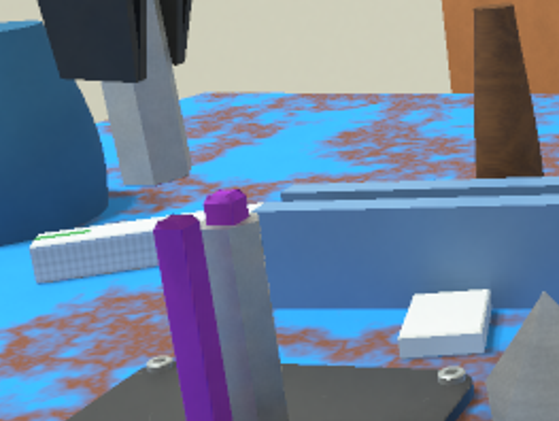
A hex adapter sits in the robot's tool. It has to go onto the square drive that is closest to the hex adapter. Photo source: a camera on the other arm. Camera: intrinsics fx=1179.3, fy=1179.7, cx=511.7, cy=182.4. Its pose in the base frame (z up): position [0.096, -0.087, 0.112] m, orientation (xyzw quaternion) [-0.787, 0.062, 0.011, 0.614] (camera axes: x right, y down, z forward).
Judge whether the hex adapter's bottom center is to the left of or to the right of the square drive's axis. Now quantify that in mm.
left, 1.6 mm
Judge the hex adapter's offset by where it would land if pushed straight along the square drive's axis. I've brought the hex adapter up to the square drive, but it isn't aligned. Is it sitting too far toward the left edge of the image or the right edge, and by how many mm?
The left edge, 1.6 mm
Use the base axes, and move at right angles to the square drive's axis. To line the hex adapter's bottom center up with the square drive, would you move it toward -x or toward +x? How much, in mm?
+x, 1.8 mm
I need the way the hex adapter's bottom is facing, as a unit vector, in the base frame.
[0.02, 0.07, -1.00]
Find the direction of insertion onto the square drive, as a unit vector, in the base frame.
[0.00, 0.00, -1.00]
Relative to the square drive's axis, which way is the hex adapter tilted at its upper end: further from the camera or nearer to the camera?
nearer
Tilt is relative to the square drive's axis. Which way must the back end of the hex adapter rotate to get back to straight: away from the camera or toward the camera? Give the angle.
Away from the camera, 3.6°
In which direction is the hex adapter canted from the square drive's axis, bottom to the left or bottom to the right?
right
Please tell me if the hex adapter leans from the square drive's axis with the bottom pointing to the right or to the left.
right
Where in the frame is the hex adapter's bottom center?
(158, 176)
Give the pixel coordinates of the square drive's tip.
(175, 217)
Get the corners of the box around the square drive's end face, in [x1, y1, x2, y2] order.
[154, 213, 194, 221]
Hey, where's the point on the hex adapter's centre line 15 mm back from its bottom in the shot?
(141, 96)
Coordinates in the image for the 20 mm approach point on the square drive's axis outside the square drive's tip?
(156, 110)
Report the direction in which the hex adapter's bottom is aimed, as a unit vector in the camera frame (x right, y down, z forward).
[0.11, 0.94, 0.31]
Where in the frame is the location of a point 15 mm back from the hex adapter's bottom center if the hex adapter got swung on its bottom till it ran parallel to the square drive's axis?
(144, 95)
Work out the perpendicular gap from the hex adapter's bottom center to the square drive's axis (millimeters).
2.1 mm
